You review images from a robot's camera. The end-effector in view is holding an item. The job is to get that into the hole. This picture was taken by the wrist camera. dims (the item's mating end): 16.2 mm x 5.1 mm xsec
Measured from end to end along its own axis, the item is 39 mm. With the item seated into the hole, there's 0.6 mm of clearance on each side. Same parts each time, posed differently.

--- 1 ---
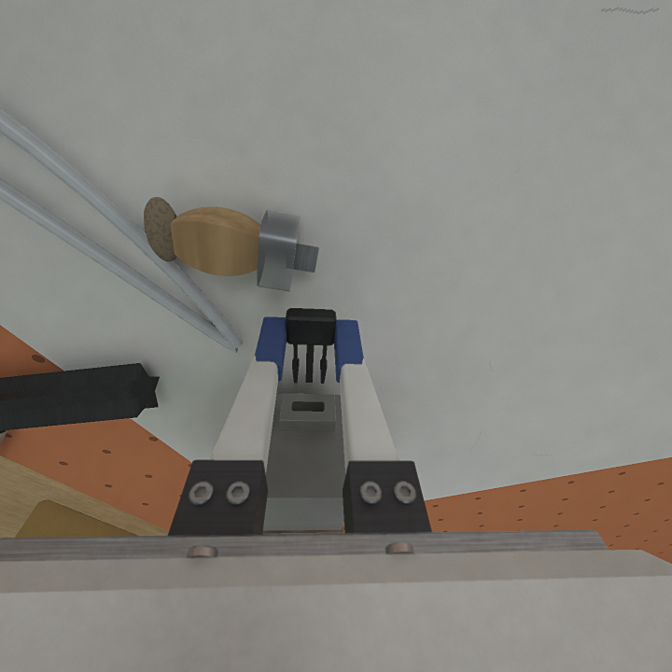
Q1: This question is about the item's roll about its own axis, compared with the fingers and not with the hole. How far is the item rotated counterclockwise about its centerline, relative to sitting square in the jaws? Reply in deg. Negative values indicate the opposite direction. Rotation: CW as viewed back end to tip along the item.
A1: 0

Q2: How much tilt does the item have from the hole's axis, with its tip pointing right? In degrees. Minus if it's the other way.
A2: 0

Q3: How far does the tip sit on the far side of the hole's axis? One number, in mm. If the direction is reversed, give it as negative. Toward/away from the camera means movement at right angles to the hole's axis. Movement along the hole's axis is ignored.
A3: 0.0

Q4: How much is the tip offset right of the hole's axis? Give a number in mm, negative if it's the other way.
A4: 0.0

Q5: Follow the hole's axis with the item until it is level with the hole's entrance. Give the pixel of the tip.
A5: (308, 406)

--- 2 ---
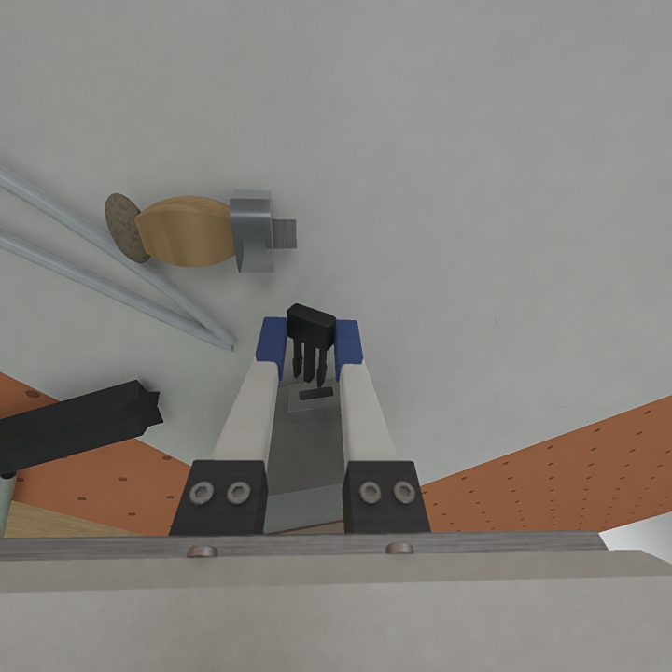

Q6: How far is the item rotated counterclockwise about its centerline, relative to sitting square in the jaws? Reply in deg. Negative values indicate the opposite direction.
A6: -28

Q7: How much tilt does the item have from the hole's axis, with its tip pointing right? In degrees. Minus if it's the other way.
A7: -8

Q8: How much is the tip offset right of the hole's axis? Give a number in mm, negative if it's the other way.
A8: -2.3

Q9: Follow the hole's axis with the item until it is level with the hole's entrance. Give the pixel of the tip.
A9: (311, 393)

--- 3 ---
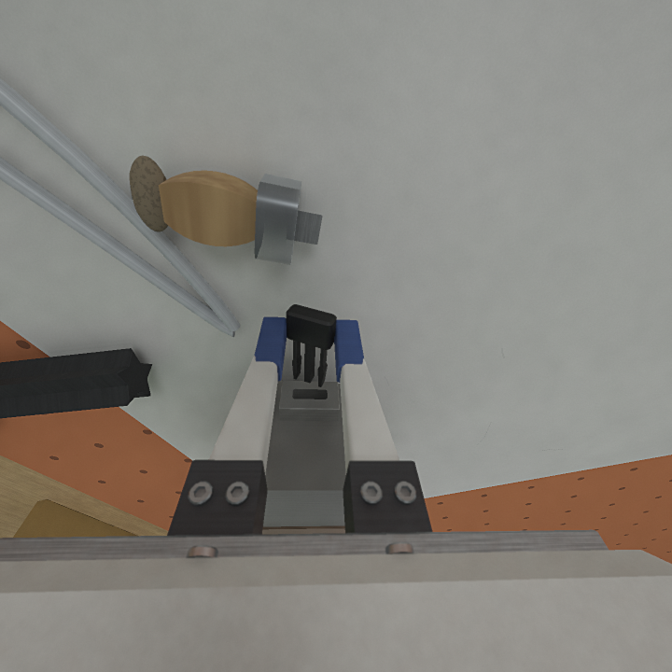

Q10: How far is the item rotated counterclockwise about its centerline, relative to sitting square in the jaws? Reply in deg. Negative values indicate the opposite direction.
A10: -22

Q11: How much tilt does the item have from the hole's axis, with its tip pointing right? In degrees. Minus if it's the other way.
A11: 0

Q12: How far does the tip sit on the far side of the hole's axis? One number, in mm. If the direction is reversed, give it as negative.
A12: 2.2

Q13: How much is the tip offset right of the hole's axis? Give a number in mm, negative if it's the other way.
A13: -0.7

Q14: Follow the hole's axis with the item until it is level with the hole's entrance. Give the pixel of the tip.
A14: (308, 390)

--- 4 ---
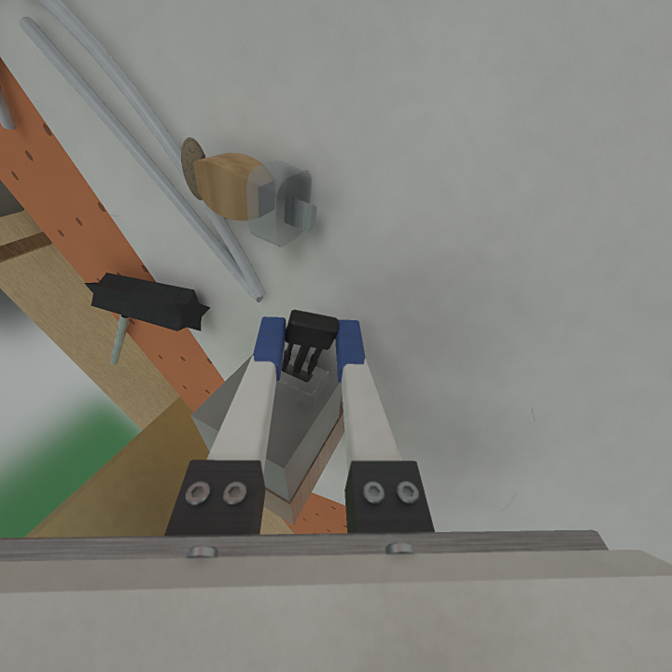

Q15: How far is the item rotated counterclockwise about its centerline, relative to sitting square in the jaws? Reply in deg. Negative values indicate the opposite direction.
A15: -1

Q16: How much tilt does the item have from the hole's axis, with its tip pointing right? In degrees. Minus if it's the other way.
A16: -13

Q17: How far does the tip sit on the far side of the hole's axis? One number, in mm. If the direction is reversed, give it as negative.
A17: -4.8

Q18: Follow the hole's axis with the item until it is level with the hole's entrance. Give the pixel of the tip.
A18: (297, 379)

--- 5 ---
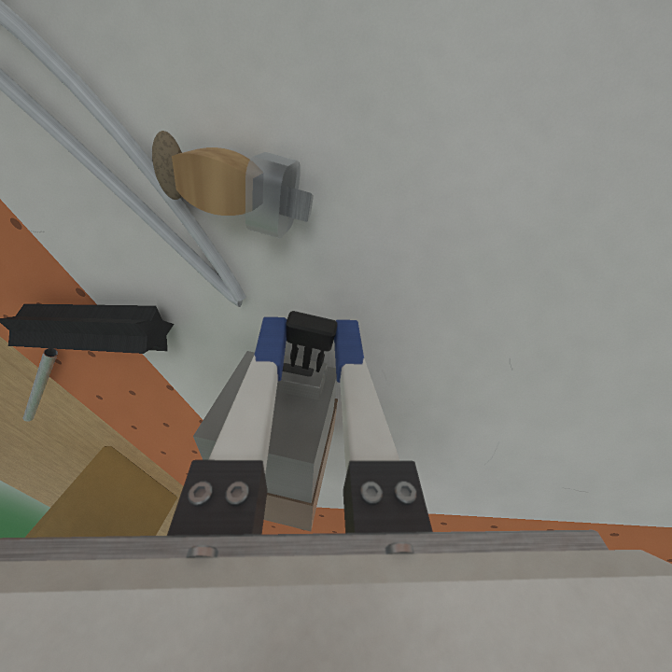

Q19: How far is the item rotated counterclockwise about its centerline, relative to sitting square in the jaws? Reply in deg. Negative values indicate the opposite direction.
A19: -11

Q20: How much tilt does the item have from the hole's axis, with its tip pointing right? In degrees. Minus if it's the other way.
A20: -3

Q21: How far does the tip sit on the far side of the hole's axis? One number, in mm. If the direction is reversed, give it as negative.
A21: -1.0

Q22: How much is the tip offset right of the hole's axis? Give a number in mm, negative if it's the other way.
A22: 4.7

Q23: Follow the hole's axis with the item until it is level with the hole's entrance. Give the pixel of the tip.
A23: (306, 371)

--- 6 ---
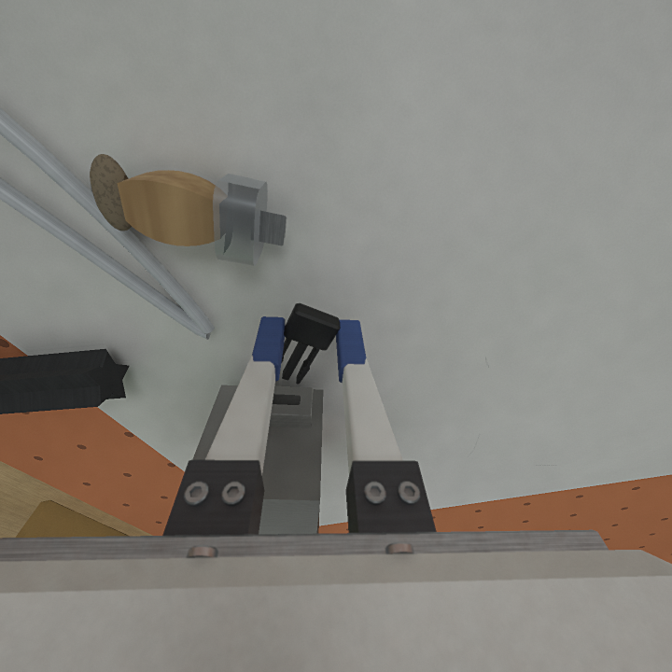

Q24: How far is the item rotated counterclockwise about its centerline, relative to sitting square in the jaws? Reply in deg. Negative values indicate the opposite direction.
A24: 0

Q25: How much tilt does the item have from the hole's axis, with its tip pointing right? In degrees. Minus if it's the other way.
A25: -21

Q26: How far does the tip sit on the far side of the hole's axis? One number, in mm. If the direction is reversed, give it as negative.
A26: 5.1

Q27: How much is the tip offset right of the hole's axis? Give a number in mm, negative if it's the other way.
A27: 1.8

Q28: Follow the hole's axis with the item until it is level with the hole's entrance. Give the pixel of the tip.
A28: (285, 391)
